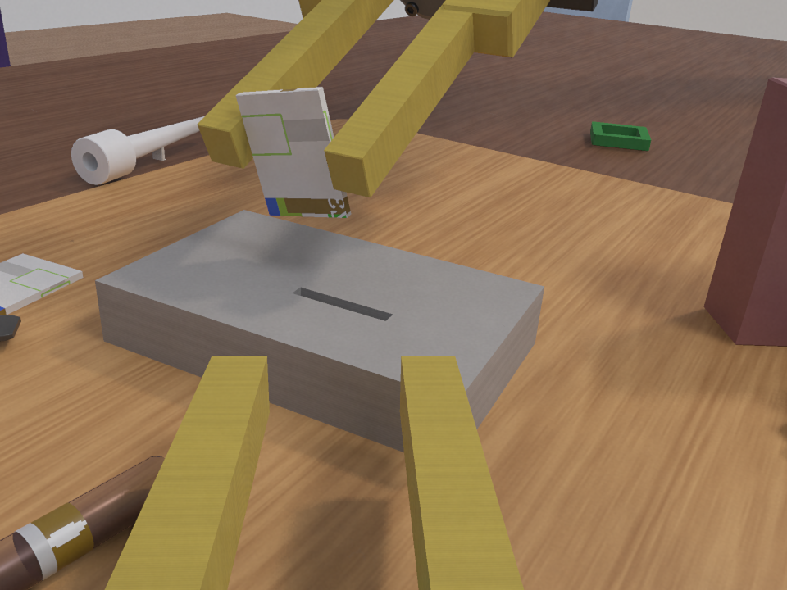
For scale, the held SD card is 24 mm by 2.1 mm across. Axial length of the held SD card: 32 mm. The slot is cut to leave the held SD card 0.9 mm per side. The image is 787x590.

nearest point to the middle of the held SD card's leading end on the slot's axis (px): (343, 250)
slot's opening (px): (341, 303)

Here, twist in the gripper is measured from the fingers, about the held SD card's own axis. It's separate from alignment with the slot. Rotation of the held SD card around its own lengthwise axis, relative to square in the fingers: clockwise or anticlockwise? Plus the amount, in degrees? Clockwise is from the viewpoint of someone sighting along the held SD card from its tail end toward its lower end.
1 degree anticlockwise
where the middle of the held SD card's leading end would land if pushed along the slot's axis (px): (309, 264)
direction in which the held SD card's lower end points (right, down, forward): [0.18, 0.86, 0.47]
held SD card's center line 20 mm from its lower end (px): (290, 140)

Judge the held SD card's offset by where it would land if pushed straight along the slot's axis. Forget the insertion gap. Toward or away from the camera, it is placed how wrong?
Too far away from the camera

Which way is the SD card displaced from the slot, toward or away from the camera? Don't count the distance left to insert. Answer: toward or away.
away
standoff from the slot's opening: 14 mm
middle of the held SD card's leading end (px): (309, 215)
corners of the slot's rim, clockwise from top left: (291, 293), (300, 287), (393, 314), (385, 321)
